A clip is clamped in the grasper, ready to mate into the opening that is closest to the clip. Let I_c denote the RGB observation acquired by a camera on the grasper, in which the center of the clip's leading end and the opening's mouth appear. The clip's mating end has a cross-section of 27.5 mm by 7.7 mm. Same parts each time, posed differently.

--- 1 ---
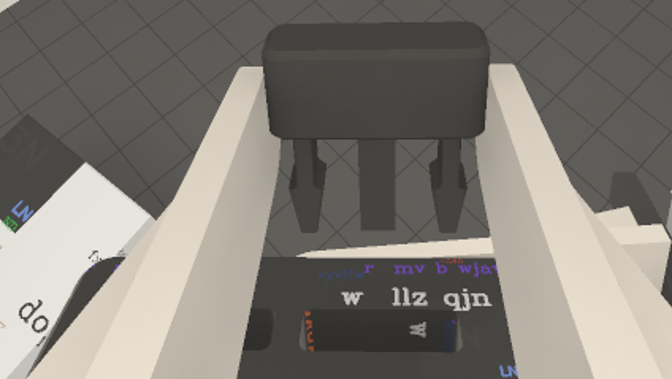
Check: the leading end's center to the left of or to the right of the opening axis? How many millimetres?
0.0 mm
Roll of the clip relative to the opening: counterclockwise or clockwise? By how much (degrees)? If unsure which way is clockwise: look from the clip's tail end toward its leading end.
0 degrees
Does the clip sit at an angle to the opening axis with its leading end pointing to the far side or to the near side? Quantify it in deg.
0 degrees

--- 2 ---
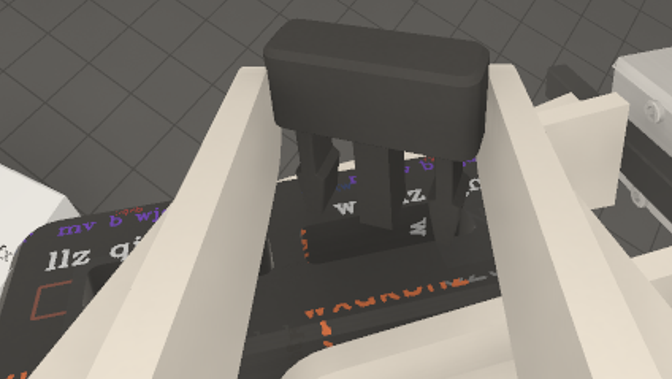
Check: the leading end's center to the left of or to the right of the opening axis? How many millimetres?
left, 0.6 mm
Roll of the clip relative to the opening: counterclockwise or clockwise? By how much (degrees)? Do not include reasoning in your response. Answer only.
clockwise, 34 degrees
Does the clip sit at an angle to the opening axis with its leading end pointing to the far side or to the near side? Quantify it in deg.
far side, 6 degrees

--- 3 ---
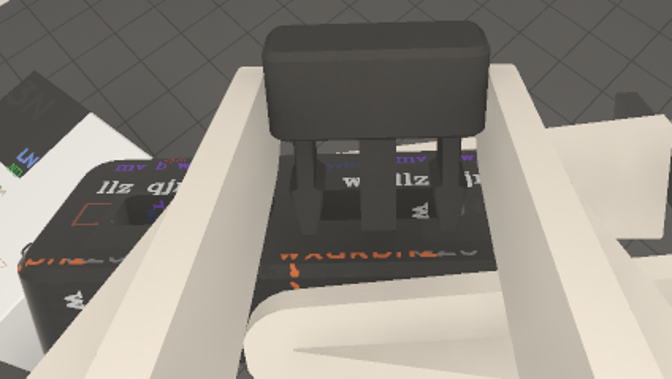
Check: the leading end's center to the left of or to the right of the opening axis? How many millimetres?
left, 0.7 mm
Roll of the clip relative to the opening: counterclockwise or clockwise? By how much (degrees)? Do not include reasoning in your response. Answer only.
counterclockwise, 2 degrees
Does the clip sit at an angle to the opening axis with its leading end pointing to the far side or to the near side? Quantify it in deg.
far side, 5 degrees

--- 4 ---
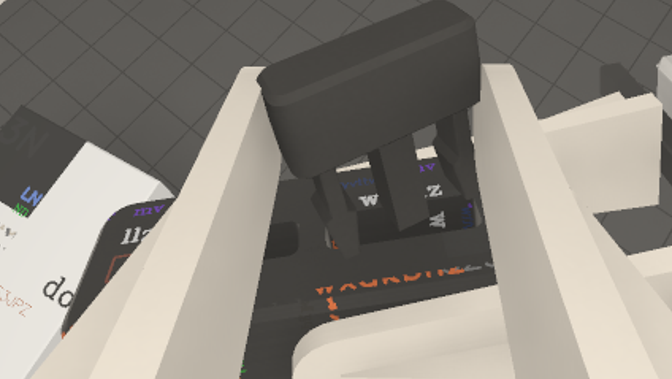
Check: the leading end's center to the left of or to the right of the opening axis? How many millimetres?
right, 0.7 mm
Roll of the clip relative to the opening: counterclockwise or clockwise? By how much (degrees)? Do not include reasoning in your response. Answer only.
counterclockwise, 19 degrees
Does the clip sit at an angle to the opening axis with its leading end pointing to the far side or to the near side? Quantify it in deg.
far side, 3 degrees

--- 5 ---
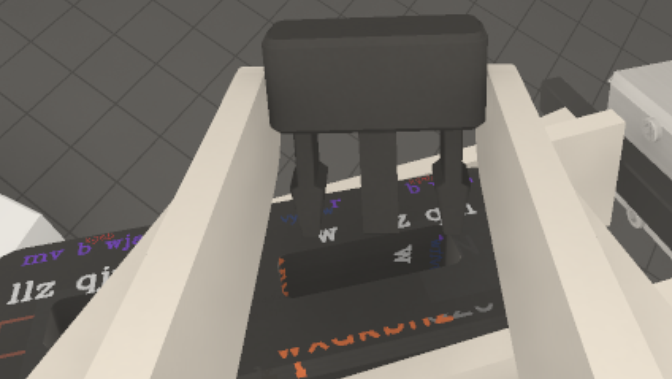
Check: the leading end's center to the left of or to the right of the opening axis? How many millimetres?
right, 2.1 mm
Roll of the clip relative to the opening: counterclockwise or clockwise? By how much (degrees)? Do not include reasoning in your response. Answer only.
clockwise, 16 degrees
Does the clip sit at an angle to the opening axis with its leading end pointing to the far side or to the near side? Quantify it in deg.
near side, 7 degrees

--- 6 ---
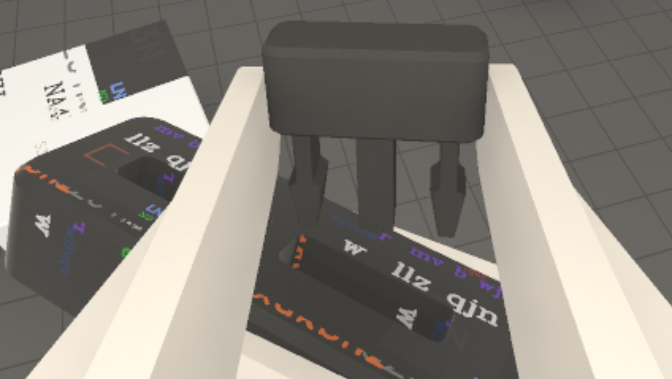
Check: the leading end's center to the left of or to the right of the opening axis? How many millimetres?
left, 1.3 mm
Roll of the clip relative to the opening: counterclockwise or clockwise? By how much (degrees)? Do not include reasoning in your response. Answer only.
counterclockwise, 18 degrees
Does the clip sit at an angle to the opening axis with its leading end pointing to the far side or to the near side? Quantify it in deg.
far side, 12 degrees

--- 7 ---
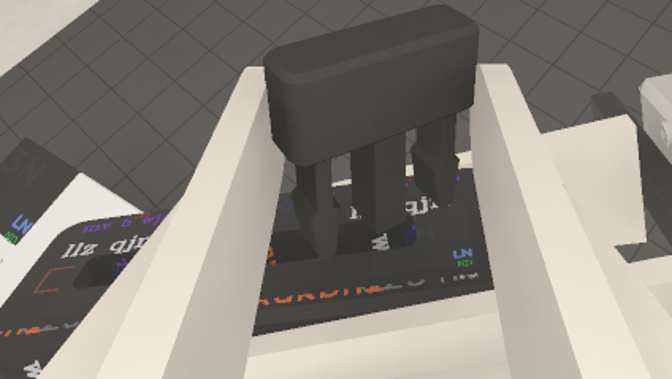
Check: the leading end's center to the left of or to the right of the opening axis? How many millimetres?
right, 8.0 mm
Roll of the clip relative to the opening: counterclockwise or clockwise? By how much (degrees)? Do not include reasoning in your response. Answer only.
counterclockwise, 32 degrees
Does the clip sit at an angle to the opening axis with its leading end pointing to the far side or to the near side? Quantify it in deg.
far side, 8 degrees

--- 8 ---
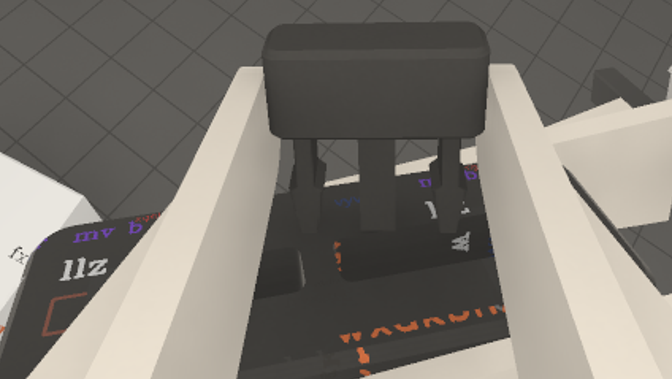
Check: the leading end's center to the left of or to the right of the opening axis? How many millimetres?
left, 8.0 mm
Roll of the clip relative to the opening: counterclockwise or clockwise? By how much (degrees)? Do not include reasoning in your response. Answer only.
clockwise, 14 degrees
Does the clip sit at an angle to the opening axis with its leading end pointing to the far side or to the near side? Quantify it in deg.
0 degrees
